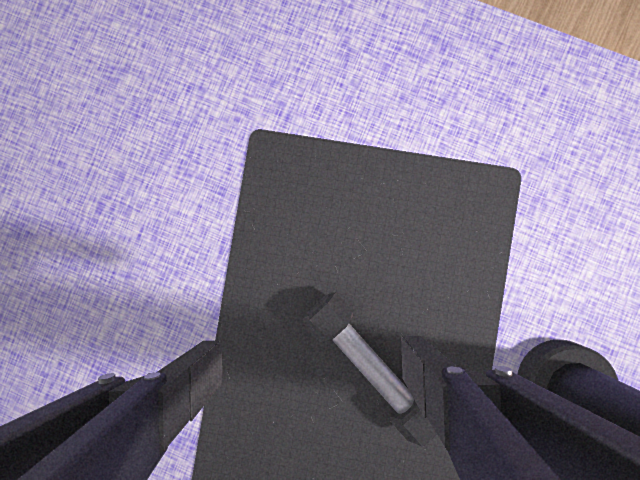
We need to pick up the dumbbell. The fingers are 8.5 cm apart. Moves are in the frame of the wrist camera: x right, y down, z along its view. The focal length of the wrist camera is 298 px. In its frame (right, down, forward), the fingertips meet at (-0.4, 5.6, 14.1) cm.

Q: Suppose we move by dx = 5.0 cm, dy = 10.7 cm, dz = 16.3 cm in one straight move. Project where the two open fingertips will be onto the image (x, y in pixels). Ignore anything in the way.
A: (323, 401) and (406, 399)

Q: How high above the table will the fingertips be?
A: 1.9 cm

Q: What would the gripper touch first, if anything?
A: The dumbbell

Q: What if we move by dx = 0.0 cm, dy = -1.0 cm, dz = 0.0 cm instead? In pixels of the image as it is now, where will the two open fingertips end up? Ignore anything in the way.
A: (222, 339) and (401, 335)

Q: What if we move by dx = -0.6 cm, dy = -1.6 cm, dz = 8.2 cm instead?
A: (250, 295) and (363, 292)

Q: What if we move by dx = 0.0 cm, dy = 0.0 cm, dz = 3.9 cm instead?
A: (243, 335) and (383, 331)

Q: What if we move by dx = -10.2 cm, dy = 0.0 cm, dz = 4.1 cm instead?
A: (77, 334) and (214, 330)

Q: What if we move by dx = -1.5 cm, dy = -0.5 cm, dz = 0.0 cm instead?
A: (191, 351) and (370, 347)
